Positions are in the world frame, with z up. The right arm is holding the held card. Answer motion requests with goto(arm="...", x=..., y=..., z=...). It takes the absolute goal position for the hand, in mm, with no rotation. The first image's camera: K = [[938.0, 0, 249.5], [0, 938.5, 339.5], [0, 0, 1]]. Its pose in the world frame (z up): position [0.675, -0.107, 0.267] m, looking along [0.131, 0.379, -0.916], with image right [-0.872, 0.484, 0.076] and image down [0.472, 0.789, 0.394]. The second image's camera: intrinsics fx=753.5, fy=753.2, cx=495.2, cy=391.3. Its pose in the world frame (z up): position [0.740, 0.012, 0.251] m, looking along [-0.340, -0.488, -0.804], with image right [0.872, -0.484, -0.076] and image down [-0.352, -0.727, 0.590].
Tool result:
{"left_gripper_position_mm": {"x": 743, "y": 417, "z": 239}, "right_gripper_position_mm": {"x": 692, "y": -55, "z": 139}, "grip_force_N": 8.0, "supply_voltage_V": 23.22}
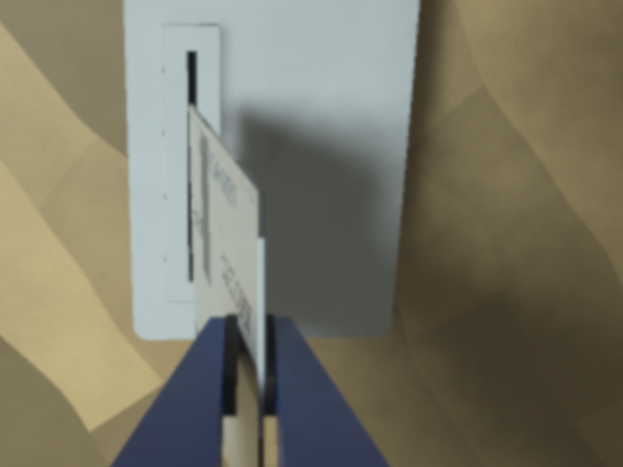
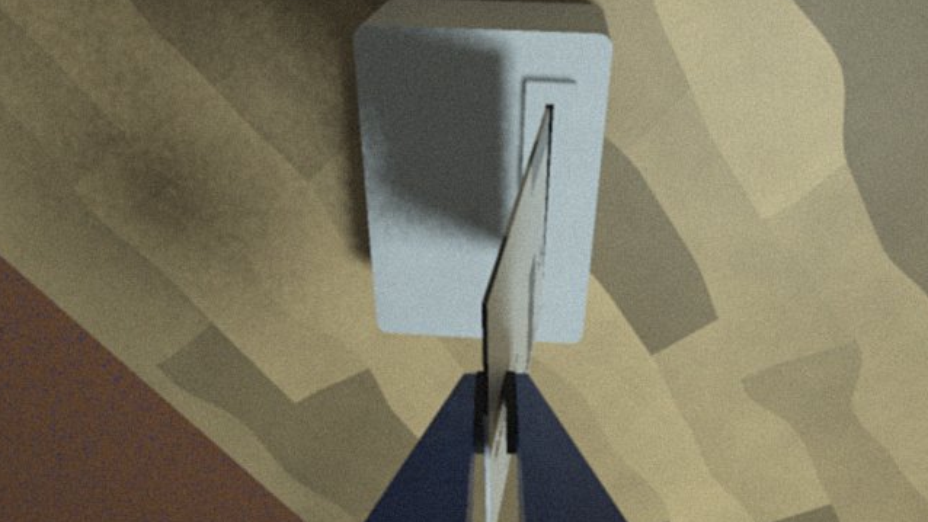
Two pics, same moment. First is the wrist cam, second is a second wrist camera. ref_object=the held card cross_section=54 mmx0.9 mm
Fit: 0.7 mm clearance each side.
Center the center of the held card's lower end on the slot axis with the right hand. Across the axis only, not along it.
goto(arm="right", x=688, y=-61, z=139)
